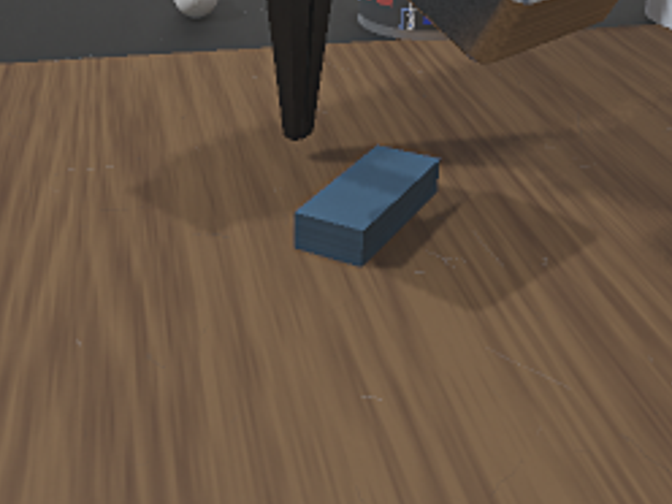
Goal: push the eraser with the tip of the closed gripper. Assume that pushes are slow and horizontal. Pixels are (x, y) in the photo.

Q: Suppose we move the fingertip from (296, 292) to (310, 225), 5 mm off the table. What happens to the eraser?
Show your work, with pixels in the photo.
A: In the photo, it goes mostly up.
The center of mass is at (369, 201). Projected to the push's height, it's at (369, 207).
The push's line passes left of the center of mass.
Pushing up, left of the center of mass, turns it clockwise.
Answer: It slides, and turns clockwise by about 15° (seen from above).
